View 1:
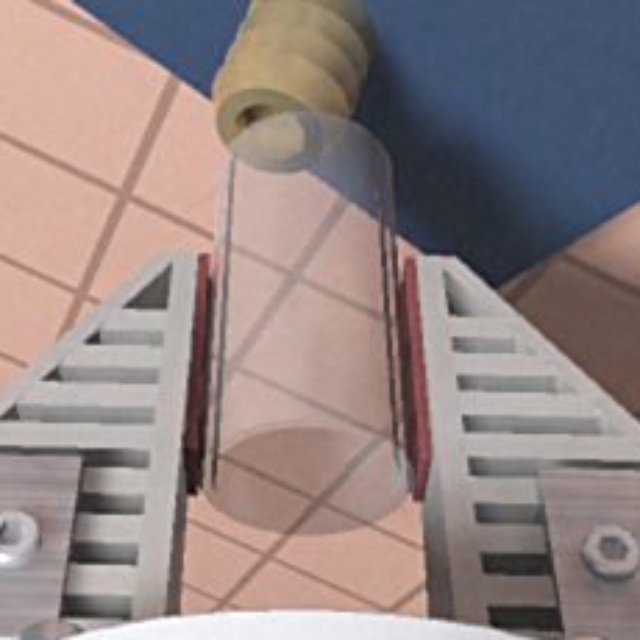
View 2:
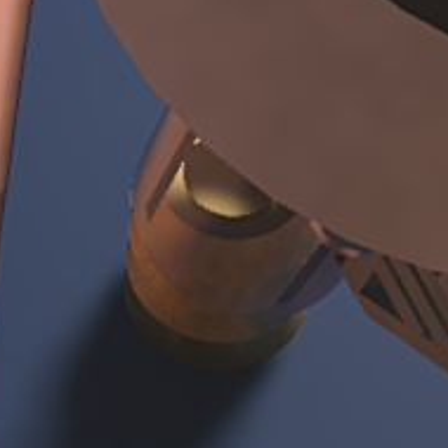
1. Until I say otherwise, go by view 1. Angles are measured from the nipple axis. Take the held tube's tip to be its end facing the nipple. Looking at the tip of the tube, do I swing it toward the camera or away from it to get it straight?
Toward

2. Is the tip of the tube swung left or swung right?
It's swung left.

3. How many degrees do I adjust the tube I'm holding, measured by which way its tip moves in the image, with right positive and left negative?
14.0°

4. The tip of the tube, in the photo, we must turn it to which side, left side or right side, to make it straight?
right

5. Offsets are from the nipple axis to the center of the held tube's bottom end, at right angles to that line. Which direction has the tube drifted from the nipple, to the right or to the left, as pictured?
It has drifted to the right.
